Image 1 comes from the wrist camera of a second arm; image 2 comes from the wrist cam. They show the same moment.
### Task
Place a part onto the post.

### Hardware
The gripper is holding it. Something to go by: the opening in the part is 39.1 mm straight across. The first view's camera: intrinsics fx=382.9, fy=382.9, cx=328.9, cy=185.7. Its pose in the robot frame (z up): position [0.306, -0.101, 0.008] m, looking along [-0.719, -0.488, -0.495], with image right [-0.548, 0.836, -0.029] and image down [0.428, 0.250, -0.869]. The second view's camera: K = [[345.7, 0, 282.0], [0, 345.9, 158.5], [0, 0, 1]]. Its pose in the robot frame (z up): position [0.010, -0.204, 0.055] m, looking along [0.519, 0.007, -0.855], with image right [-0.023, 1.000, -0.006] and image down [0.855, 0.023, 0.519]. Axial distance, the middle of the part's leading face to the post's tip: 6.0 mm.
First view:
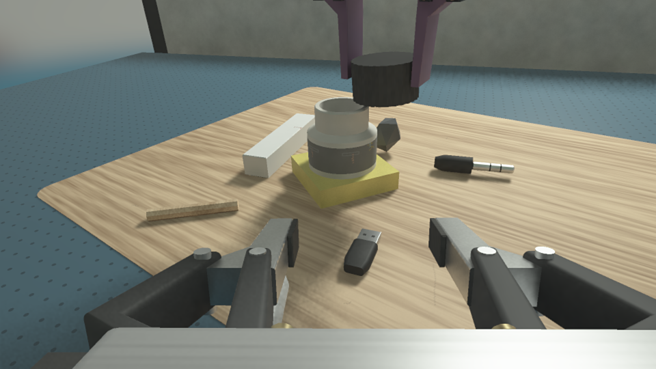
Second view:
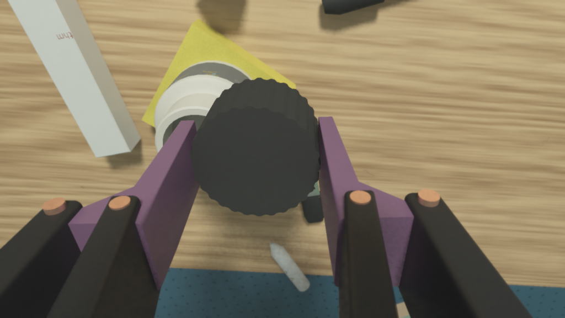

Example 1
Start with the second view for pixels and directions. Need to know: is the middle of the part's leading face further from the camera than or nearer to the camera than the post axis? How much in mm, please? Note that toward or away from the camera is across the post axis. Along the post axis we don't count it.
19.5 mm nearer
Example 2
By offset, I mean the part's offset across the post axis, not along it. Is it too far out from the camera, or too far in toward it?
Too far in toward the camera, 19.5 mm.
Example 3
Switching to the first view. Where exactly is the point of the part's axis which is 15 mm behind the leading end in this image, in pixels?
(385, 74)
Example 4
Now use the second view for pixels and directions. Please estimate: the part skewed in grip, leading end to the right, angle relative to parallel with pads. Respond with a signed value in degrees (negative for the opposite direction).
3
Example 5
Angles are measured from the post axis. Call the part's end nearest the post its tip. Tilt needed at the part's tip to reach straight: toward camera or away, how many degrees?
Away, 2°
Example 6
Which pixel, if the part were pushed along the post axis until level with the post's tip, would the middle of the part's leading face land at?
(263, 124)
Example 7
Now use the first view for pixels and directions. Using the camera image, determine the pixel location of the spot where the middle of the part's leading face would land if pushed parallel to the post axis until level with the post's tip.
(385, 105)
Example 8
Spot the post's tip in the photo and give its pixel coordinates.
(341, 104)
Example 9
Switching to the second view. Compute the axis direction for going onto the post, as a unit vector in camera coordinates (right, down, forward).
[0.01, -0.52, 0.85]
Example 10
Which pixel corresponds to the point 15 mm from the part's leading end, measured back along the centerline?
(258, 150)
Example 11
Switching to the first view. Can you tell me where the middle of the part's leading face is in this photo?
(385, 97)
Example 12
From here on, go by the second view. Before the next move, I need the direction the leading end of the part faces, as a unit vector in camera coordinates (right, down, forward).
[0.06, -0.54, 0.84]
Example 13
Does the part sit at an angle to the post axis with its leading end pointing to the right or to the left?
Right
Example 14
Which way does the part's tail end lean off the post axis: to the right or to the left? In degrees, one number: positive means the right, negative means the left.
-3
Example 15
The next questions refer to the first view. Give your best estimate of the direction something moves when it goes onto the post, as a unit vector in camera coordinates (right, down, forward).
[0.03, 0.87, 0.49]
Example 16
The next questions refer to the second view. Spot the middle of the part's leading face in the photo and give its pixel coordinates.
(262, 131)
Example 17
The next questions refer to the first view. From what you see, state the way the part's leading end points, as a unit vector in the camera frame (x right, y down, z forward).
[0.09, 0.87, 0.48]
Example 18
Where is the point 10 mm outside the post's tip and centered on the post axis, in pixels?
(341, 90)
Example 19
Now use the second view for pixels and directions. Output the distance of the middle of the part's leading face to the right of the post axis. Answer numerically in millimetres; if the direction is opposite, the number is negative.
23.1
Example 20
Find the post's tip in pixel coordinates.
(199, 148)
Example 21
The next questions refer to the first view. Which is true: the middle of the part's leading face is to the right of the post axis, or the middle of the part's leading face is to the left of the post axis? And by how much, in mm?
30.1 mm right
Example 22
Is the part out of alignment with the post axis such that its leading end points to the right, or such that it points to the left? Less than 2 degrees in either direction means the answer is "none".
Right
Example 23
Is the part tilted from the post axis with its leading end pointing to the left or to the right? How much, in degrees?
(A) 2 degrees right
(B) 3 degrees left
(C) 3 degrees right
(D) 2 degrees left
C
